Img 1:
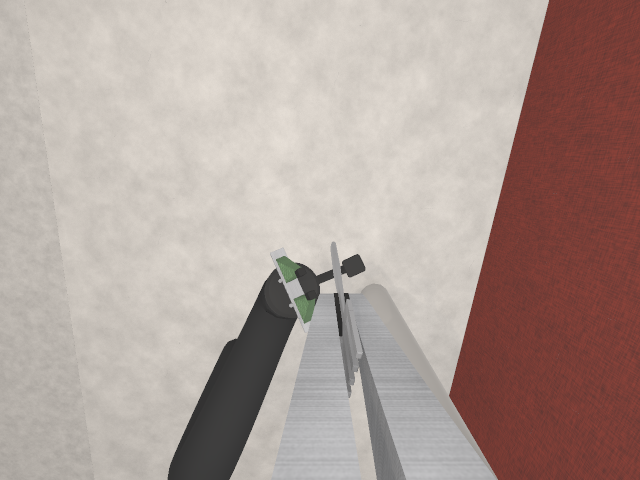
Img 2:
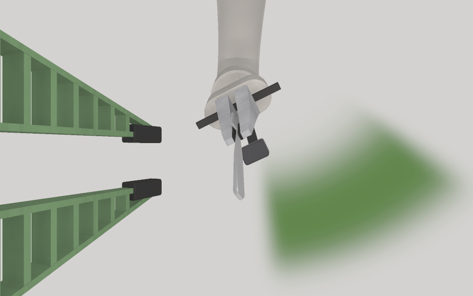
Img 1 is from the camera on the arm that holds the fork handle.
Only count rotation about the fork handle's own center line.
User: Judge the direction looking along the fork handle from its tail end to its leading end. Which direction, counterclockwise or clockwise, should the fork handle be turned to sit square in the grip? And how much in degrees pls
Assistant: counterclockwise, 12 degrees

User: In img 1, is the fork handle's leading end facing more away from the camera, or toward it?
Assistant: away

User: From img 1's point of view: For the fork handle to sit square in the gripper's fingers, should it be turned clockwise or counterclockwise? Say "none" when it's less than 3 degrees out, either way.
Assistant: counterclockwise

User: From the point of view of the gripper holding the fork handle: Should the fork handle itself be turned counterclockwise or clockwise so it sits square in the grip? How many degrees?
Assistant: counterclockwise, 12 degrees
